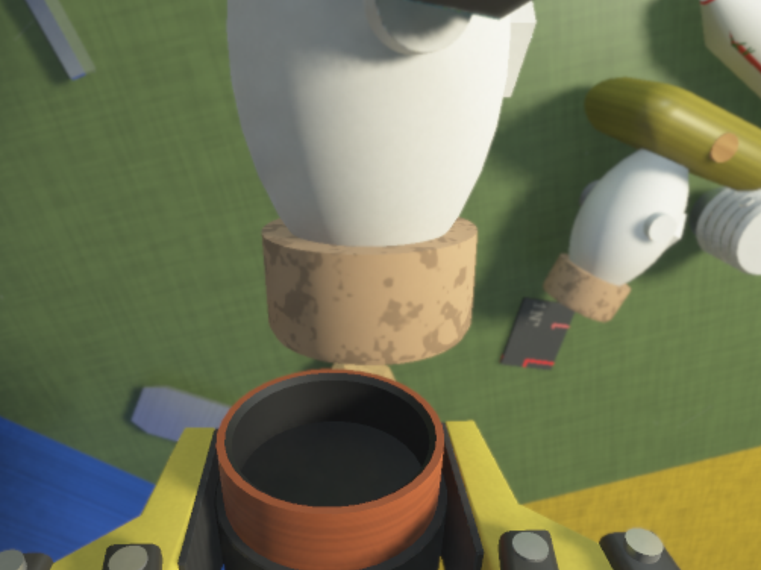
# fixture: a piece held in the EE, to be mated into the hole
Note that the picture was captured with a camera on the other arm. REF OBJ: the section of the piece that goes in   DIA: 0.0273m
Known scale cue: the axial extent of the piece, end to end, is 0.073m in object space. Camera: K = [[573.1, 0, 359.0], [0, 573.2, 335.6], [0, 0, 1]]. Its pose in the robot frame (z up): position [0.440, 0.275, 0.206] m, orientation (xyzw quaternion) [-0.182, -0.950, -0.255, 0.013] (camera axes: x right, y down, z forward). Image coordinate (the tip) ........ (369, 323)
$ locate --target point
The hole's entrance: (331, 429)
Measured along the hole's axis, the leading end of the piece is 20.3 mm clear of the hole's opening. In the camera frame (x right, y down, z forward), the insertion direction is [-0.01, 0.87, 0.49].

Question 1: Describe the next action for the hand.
Tilt the piece's back end 6 degrees towards the camera, pivoting on its tip. Shift the piece 5.5 mm left and 2.6 mm away from the camera. Then guide it straight in.

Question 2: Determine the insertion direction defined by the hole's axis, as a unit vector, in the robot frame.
[0.35, 0.93, -0.01]

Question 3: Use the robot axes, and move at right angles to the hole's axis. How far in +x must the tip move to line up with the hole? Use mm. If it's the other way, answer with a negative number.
+4.8

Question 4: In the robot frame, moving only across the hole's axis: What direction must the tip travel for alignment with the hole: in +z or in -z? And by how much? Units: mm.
3.2 mm -z

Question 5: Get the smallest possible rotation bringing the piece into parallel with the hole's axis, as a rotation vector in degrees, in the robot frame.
[-6, 2, -1]

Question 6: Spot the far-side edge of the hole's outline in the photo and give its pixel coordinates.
(333, 375)

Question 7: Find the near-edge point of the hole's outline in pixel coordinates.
(327, 501)

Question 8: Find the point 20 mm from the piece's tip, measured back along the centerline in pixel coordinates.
(368, 173)

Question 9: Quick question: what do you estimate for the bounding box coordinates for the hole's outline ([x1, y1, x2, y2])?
[231, 375, 429, 501]

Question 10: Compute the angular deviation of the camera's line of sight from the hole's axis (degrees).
52

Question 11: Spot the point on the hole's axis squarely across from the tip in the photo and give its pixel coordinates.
(330, 315)

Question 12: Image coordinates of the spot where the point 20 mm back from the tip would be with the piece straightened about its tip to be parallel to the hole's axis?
(373, 176)

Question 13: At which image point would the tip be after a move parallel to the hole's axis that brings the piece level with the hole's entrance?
(366, 440)
